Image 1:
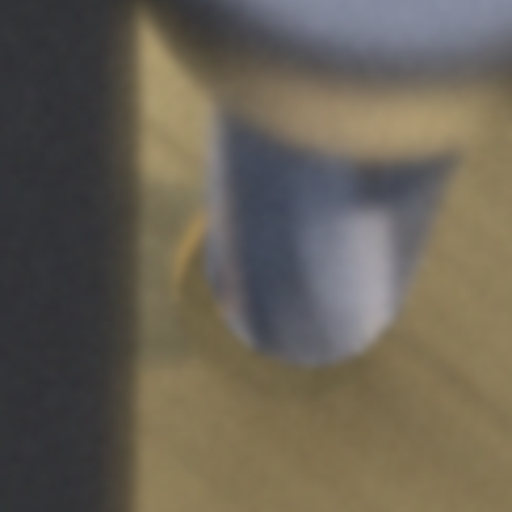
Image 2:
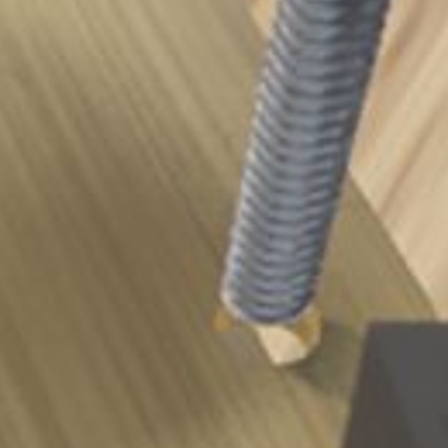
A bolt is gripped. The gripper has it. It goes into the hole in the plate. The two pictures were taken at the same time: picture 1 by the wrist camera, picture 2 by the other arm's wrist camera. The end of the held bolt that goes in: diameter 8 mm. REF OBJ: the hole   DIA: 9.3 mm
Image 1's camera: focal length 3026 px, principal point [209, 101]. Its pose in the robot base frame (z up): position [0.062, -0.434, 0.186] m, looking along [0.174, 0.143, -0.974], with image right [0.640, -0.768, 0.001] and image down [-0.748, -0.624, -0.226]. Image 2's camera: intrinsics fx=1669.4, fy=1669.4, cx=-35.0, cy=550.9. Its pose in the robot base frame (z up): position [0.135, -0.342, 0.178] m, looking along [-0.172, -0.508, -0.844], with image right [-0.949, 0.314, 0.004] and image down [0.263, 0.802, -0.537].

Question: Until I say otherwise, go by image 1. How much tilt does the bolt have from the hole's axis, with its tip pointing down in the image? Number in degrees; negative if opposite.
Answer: 0

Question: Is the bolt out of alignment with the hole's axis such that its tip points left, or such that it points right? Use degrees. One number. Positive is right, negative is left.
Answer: 0

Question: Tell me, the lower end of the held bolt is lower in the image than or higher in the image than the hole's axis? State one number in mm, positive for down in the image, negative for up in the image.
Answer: 0

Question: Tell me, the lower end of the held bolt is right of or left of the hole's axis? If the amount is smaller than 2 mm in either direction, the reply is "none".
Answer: none

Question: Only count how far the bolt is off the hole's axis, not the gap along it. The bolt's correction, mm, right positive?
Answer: -1 mm
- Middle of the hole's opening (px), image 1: [289, 284]
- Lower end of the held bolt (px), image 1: [307, 266]
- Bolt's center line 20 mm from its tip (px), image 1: [329, 157]
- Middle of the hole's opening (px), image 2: [267, 322]
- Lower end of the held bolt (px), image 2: [266, 295]
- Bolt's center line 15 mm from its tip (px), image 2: [295, 168]
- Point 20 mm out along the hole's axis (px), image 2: [308, 153]
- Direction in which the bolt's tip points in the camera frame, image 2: [0.00, 0.53, 0.84]
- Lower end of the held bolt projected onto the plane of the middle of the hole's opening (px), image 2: [260, 320]
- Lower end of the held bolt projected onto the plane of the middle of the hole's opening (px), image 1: [305, 280]

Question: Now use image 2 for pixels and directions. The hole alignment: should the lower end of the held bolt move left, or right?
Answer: Right

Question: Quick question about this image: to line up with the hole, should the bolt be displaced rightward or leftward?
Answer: It should be displaced rightward.
